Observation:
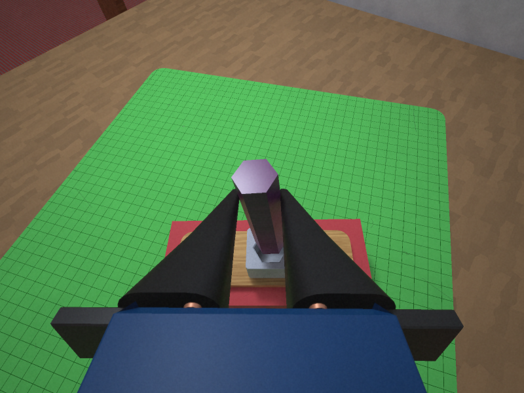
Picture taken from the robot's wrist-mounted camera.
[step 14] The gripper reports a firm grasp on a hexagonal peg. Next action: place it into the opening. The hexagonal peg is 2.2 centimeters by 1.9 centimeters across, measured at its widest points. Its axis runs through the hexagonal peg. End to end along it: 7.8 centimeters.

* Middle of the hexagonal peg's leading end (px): (270, 240)
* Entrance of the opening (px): (270, 247)
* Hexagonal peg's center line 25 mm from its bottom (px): (266, 225)
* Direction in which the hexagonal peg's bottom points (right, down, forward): [0.12, 0.52, 0.85]
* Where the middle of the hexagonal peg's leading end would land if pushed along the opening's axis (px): (271, 247)
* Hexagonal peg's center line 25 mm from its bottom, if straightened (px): (269, 225)
